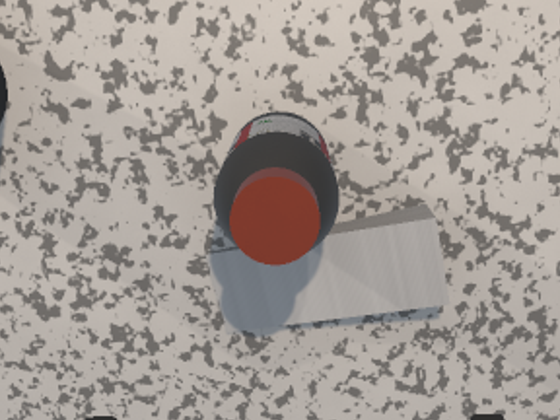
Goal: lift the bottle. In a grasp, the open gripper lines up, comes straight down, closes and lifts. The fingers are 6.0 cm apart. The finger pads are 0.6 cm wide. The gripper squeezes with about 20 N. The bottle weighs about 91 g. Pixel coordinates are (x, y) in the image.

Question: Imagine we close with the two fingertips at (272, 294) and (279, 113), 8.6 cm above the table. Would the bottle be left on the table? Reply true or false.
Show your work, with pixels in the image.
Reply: Way in: clear.
The fingers overlap it by 1.6 cm from their tips.
Width at the pads: 2.7 cm
Once gripped, the pads press on it head-on.
Weight: about 91 g
Center of mass: (277, 184), 0.1 cm horizontally from the middle of where it's gripped
The pads can hold that.
Answer: false
